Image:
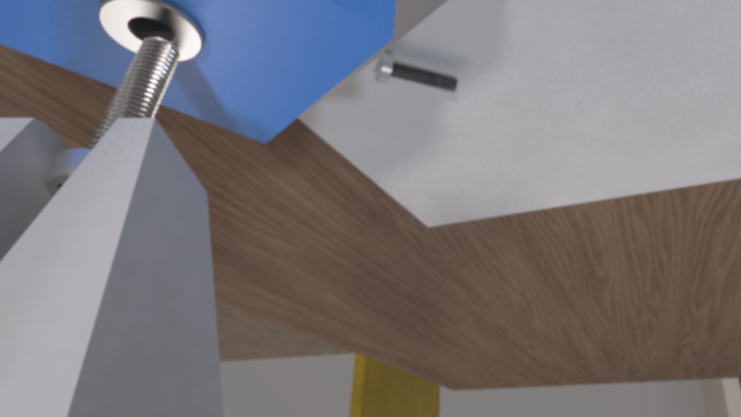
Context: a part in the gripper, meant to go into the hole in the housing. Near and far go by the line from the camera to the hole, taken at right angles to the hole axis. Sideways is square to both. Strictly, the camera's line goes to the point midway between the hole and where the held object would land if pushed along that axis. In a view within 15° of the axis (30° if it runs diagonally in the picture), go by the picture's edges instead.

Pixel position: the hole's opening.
x=151, y=32
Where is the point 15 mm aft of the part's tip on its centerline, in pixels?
x=129, y=115
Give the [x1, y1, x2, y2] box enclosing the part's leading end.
[142, 35, 180, 62]
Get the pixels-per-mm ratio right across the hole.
7.3
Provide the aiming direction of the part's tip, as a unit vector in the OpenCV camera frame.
[0.00, -0.82, 0.57]
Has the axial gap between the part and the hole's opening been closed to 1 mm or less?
yes
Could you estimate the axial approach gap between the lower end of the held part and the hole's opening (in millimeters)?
0.6 mm
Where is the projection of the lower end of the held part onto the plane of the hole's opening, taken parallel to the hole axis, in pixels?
x=162, y=46
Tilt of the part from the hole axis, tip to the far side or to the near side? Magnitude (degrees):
far side, 7 degrees
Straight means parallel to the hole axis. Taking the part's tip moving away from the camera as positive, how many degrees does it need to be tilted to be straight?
-7°
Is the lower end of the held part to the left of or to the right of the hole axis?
right
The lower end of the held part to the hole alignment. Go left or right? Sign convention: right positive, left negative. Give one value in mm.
-2.1
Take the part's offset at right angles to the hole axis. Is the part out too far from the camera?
Yes
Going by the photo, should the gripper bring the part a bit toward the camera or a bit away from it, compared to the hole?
A bit toward the camera, 2.9 mm.
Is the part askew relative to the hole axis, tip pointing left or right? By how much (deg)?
right, 5 degrees
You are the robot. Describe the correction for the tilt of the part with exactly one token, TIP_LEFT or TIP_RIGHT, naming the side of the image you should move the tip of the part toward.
TIP_LEFT
